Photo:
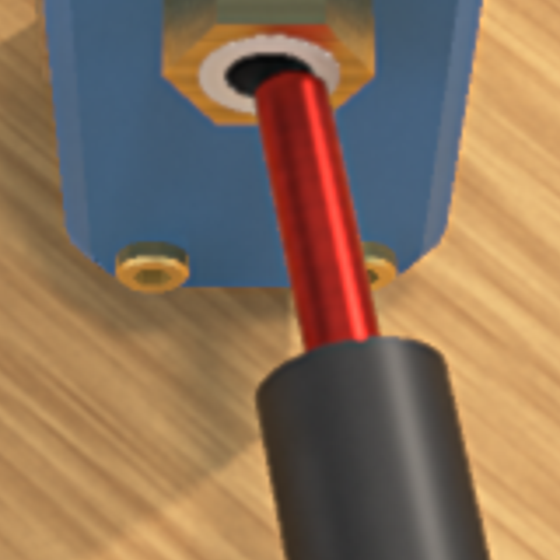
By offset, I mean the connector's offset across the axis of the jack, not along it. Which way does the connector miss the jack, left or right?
right

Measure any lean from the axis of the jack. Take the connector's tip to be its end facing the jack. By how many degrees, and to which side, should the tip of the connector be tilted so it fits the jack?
9.3° to the right
